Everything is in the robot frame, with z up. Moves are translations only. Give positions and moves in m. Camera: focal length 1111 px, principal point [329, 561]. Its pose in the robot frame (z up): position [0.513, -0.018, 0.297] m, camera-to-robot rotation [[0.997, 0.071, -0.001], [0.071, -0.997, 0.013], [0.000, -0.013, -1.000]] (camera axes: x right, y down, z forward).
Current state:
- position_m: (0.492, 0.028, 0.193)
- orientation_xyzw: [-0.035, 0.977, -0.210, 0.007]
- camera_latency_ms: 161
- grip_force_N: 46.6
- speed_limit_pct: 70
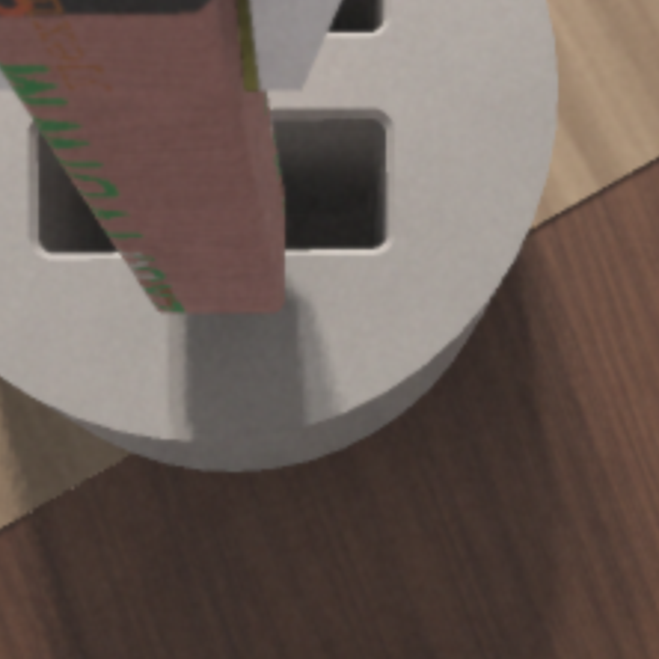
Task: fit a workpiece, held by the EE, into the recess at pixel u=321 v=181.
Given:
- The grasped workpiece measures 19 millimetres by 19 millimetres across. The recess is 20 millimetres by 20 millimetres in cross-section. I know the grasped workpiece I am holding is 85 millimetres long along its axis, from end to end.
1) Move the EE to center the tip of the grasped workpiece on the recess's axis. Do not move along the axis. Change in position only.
(0.014, 0.013, 0.000)
